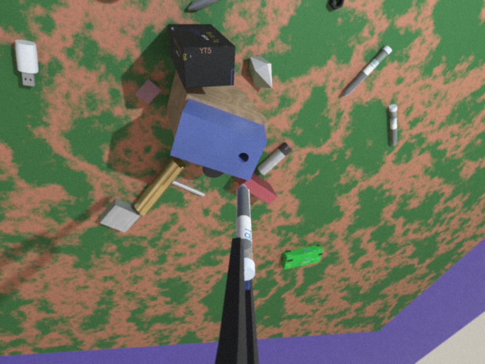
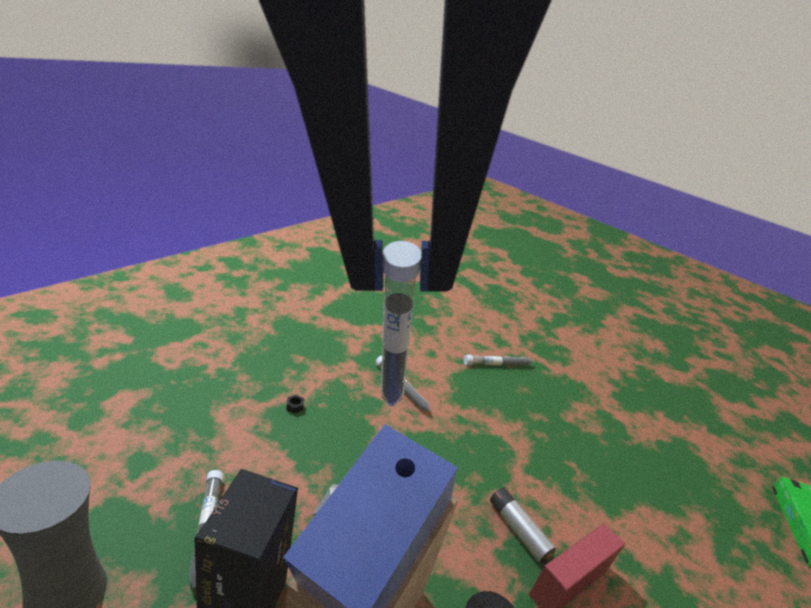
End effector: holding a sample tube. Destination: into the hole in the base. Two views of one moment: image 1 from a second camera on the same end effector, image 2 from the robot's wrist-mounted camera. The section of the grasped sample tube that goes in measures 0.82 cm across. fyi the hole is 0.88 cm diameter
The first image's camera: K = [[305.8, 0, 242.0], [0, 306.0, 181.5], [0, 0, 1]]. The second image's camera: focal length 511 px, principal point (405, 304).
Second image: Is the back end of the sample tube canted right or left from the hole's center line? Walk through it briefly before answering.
Tip at (391, 404)
50 mm back along its center line: (398, 311)
If it were straight, that would be at (390, 311)
The difference has a component of 7.9 px right
At about 3.46 px/mm, that's 7.9 / 3.46 = 2.3 mm
Its back end leans asin(2.3 / 50) = 3° that way, so its tip points left
Answer: right

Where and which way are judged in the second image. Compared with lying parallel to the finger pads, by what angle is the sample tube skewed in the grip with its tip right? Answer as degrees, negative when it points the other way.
-3
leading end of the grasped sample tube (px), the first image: (242, 184)
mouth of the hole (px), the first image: (243, 157)
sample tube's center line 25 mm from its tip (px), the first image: (243, 208)
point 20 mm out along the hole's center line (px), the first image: (243, 169)
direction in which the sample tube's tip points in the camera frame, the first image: [-0.01, -0.56, 0.83]
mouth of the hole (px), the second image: (405, 467)
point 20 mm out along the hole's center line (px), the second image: (405, 445)
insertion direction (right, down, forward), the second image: [-0.01, 0.68, 0.74]
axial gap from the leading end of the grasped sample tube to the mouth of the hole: 50.3 mm
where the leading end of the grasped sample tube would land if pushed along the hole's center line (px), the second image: (392, 466)
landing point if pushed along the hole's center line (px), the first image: (242, 151)
